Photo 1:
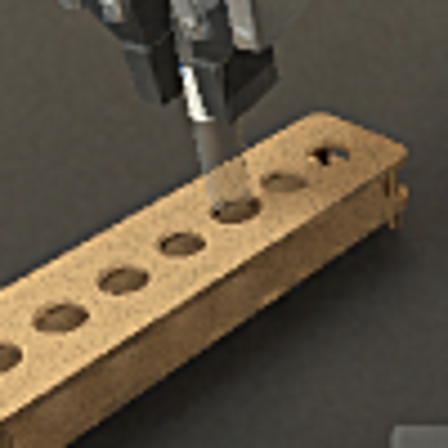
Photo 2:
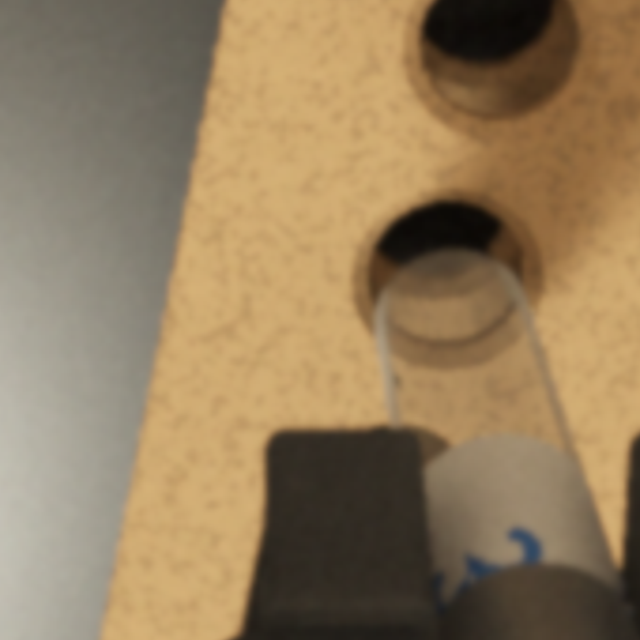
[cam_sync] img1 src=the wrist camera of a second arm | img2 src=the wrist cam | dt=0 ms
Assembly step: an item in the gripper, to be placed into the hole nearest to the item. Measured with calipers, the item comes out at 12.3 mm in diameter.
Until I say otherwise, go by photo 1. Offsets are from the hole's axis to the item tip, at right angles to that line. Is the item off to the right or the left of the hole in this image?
The left
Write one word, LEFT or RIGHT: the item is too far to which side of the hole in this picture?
LEFT
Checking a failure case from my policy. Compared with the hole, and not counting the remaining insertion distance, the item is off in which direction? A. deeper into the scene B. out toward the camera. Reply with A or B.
B
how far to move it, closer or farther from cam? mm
farther, 1.3 mm
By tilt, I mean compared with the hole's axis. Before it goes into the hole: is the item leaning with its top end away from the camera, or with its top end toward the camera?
toward
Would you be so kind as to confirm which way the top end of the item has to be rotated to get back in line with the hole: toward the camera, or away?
Away
